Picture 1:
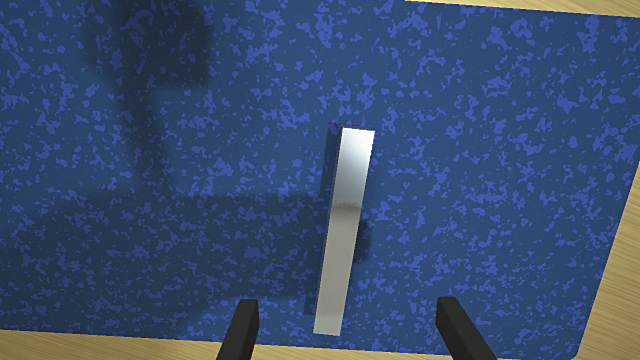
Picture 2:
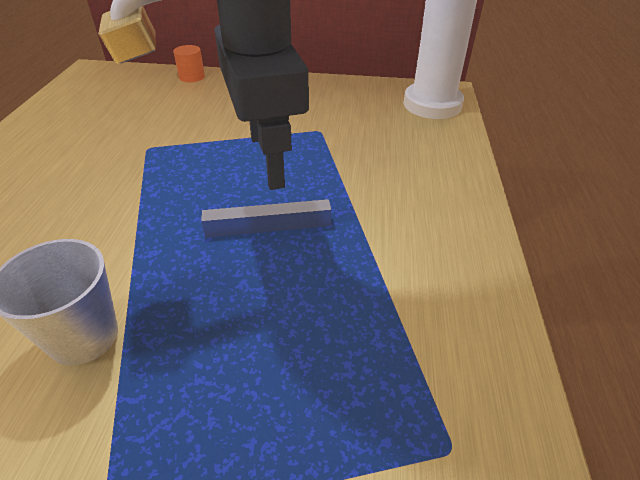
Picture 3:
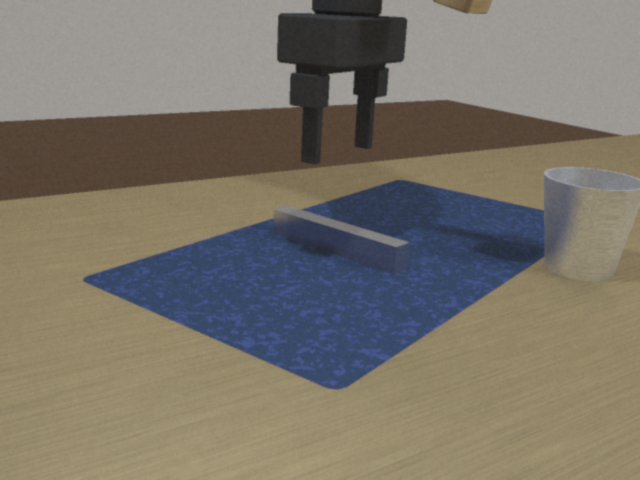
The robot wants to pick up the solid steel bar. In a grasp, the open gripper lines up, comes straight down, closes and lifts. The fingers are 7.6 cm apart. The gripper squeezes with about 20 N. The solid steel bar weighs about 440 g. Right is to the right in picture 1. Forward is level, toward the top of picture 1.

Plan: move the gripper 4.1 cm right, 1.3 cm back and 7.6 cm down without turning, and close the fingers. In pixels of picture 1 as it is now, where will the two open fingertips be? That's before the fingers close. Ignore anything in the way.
(342, 255) and (455, 254)

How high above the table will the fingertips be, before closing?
0.8 cm

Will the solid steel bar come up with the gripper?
No.

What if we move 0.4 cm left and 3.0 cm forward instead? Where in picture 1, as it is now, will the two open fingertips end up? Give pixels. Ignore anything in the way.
(247, 248) and (433, 246)

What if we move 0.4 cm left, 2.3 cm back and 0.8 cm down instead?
(256, 342) and (416, 340)
